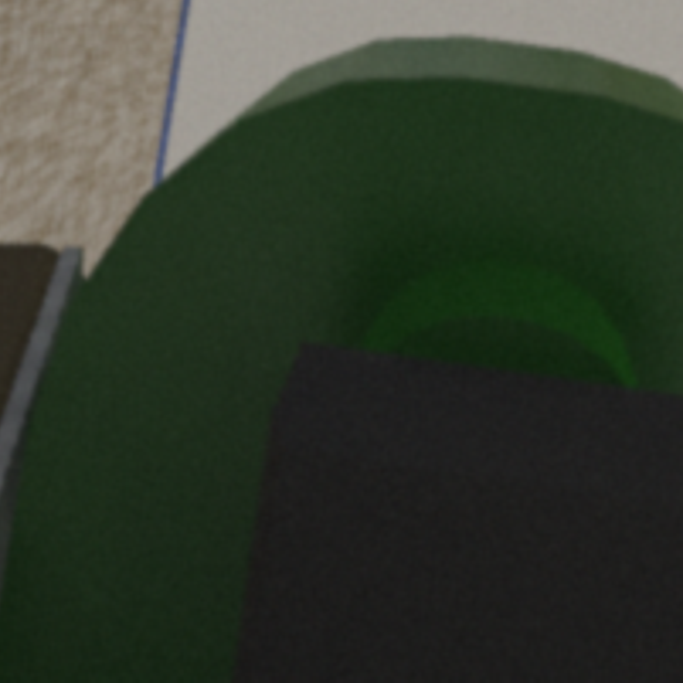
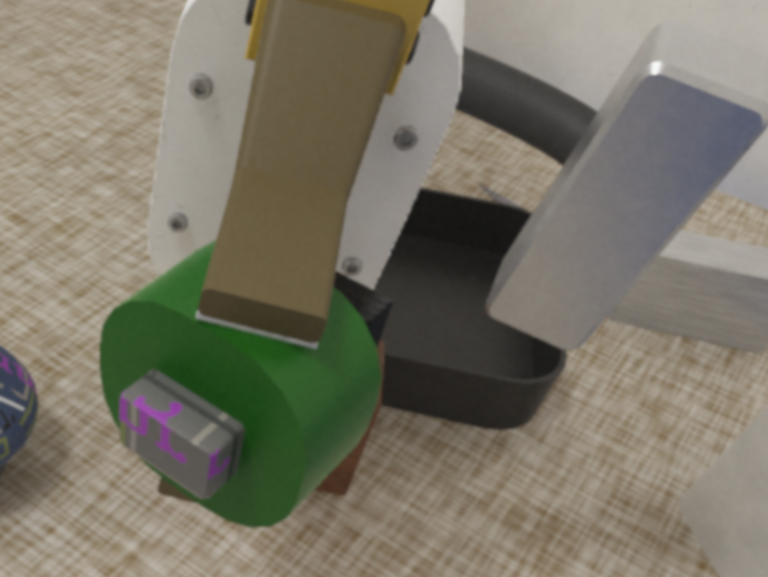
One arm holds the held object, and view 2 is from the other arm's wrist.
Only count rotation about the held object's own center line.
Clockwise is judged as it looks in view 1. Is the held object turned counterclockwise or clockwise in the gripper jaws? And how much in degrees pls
7° clockwise

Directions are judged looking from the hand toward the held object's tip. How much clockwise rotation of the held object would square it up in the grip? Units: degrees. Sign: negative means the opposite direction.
-7

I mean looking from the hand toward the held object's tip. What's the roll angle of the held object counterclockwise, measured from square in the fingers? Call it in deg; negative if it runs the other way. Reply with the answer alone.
-7

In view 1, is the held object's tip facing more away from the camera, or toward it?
Away
